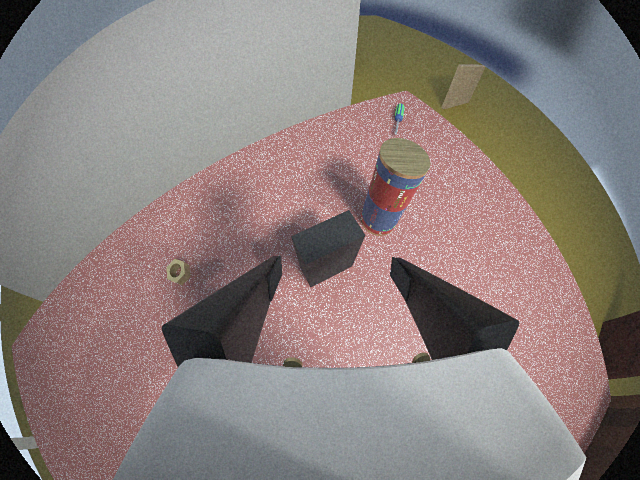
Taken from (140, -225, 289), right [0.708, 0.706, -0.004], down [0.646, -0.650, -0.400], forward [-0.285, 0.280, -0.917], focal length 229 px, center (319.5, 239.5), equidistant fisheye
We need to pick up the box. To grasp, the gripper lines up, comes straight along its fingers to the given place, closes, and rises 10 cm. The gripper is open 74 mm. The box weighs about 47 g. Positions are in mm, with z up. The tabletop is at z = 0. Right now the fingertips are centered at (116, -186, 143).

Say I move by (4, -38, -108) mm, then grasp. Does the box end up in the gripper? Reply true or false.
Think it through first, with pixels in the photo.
Open fingertips: (275, 319) and (342, 320)
Their height above the table: 35 mm
Way in: clear.
Between the pads: nothing. They close 52 mm to the side of it.
Answer: false
